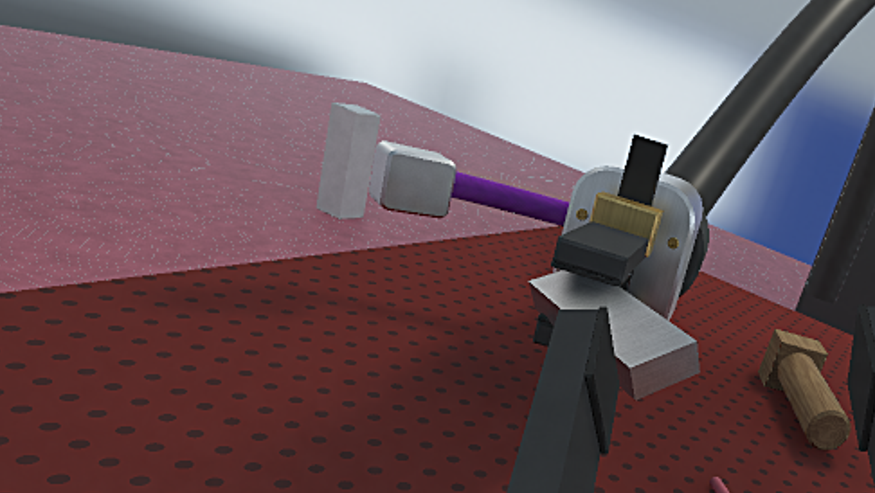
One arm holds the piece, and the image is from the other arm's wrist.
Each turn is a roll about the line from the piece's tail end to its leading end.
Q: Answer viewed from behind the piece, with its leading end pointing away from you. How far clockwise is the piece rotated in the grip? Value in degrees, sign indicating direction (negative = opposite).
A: 26

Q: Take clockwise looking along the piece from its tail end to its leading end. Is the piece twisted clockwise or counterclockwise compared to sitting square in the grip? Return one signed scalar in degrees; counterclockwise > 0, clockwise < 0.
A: -26

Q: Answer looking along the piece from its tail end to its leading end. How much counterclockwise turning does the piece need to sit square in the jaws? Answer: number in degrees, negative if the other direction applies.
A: 26
